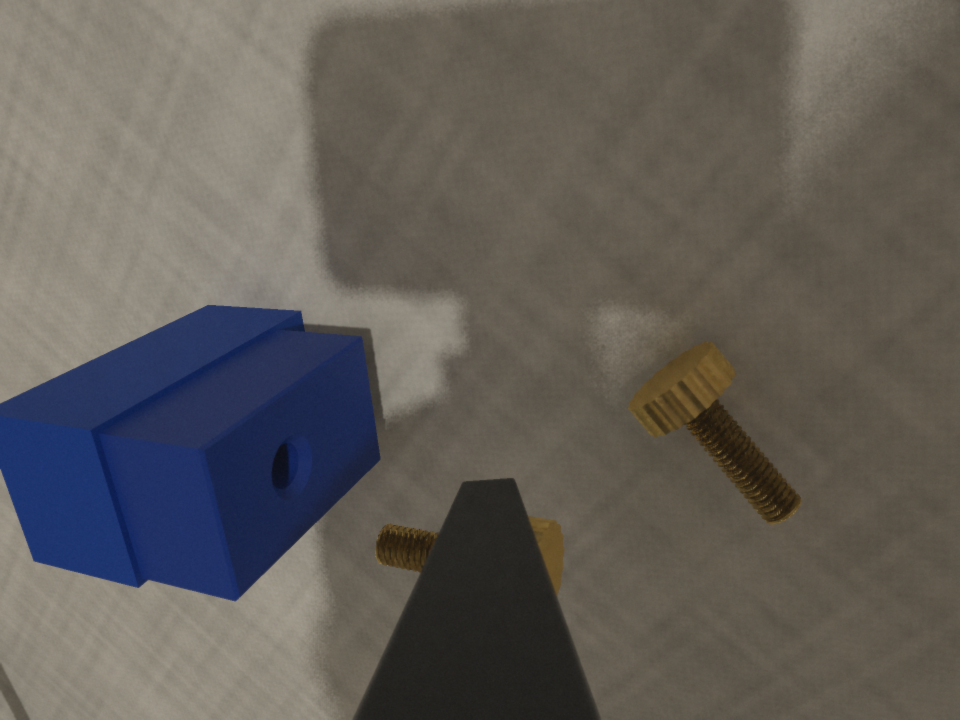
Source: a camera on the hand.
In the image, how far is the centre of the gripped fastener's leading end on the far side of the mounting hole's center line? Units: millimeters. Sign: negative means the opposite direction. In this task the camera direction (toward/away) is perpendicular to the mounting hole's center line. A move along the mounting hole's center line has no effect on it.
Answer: 8
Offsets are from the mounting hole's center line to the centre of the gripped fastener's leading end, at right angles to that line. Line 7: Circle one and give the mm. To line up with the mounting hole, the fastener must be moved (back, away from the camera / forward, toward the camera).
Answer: Forward, toward the camera, 8 mm
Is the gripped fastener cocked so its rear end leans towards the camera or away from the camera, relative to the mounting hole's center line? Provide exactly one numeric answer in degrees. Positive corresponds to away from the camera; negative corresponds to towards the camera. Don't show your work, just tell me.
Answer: 0
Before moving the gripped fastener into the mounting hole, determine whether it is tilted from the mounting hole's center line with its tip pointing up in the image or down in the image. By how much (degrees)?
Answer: 0°
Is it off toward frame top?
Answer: No
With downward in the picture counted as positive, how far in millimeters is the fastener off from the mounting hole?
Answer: +7 mm
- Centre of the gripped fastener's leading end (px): x=384, y=543
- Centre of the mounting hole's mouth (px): x=292, y=467
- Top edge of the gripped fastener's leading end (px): x=388, y=523
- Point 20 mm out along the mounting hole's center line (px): x=445, y=491
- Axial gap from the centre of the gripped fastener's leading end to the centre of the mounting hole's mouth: 10 mm
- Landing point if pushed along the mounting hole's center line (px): x=317, y=530
